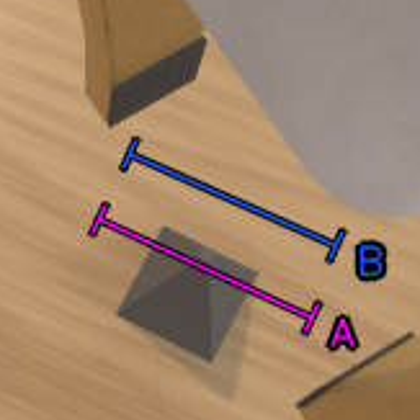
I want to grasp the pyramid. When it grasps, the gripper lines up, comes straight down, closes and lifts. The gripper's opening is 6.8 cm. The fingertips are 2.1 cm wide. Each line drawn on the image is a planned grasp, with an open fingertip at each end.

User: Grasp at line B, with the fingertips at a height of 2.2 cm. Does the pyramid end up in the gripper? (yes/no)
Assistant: no
